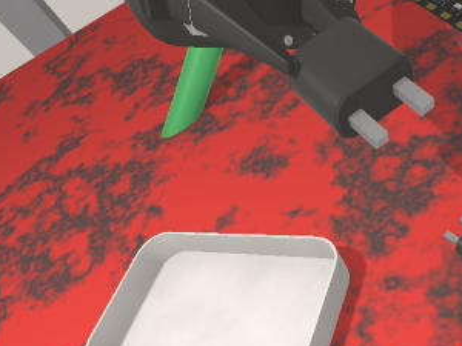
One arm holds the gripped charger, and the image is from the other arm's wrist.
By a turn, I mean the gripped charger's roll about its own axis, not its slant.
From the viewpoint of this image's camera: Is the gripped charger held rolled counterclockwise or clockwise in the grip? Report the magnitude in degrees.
counterclockwise, 29 degrees
